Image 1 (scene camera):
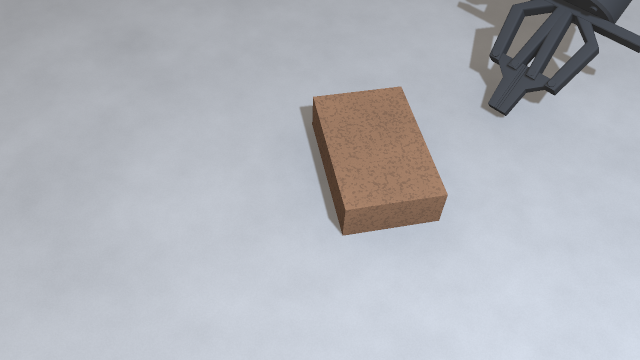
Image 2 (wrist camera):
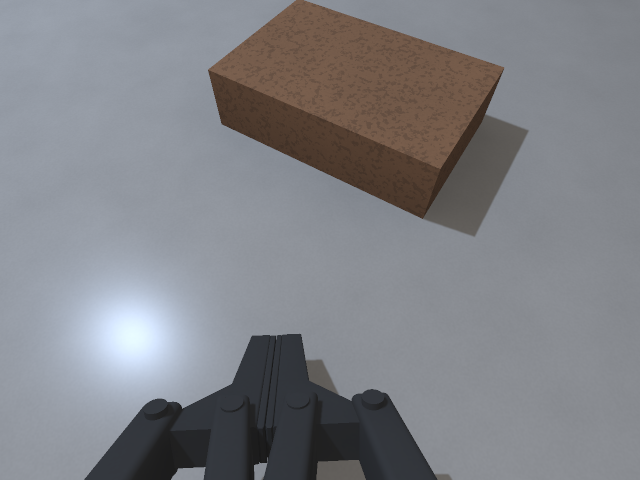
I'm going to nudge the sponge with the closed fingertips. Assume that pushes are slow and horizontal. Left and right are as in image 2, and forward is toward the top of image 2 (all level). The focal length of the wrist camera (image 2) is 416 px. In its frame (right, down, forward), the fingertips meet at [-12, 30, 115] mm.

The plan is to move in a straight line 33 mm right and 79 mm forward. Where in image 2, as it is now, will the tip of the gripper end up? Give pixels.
[375, 145]

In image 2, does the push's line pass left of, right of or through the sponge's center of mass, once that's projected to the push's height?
Right of it

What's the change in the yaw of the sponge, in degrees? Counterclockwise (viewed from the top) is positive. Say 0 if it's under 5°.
15

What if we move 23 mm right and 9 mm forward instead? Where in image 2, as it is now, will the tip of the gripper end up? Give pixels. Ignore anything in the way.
[358, 319]
